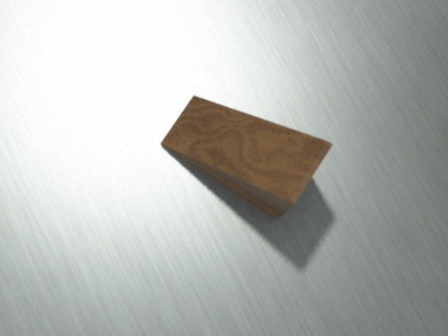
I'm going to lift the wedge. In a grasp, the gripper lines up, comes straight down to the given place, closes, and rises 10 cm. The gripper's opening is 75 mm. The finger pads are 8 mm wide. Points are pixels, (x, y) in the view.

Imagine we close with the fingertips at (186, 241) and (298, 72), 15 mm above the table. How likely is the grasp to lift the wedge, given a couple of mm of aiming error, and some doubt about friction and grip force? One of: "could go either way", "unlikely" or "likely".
likely
